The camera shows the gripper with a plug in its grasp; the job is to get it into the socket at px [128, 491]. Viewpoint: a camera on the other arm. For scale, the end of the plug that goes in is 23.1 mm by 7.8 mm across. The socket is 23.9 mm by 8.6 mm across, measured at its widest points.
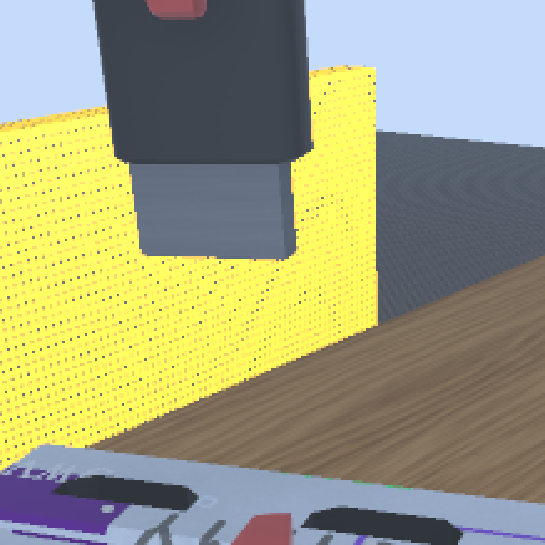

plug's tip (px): (222, 251)
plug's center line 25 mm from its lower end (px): (204, 68)
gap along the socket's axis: 36.5 mm
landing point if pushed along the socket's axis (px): (237, 477)
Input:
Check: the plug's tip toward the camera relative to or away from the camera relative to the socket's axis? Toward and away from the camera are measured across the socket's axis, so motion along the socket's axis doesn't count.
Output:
away
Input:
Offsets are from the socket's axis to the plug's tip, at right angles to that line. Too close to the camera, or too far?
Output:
Too far.
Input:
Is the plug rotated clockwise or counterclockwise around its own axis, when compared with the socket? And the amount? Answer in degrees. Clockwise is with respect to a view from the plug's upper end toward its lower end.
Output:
clockwise, 1°
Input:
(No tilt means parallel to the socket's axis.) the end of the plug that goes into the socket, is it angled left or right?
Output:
right
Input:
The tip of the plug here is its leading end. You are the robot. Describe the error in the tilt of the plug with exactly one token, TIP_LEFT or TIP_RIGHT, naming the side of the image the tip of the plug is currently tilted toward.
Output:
TIP_RIGHT
